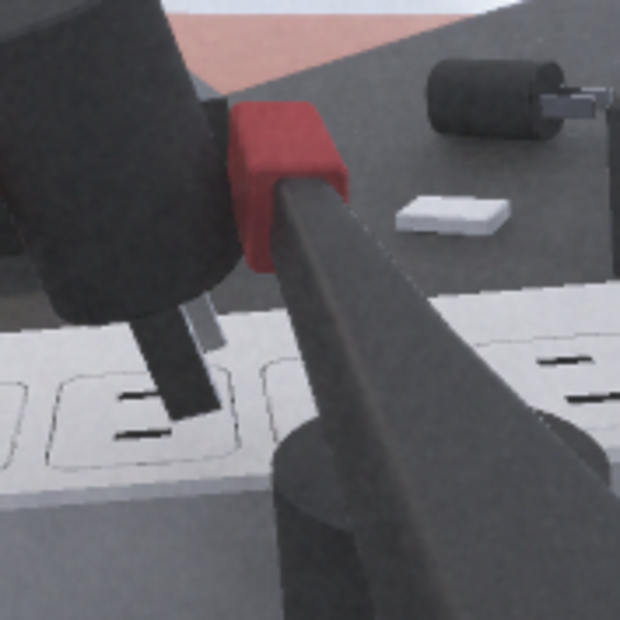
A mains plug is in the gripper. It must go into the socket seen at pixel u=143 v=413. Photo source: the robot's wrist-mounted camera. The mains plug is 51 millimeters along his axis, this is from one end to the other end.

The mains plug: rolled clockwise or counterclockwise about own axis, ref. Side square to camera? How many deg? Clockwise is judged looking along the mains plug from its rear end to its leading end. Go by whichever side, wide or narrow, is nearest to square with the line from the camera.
clockwise, 16 degrees
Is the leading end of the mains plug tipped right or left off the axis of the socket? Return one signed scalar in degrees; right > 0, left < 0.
16
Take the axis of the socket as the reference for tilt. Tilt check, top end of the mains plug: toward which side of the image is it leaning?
Left
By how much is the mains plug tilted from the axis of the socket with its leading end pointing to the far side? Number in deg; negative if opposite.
10
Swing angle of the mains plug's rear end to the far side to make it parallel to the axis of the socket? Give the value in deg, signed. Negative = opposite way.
10
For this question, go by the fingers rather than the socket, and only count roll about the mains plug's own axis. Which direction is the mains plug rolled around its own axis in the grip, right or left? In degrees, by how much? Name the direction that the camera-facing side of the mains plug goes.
left, 7 degrees
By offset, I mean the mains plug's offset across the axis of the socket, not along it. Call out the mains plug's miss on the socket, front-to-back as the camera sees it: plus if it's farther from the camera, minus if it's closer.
-17.1 mm
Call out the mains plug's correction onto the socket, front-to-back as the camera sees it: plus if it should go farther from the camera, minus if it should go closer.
+17.1 mm
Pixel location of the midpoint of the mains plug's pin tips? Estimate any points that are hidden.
(201, 382)
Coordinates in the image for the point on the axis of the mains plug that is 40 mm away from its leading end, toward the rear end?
(76, 86)
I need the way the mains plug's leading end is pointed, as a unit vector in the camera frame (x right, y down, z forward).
[0.36, 0.88, 0.31]
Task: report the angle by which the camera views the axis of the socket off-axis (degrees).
67 degrees
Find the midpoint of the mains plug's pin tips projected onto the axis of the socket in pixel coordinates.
(135, 337)
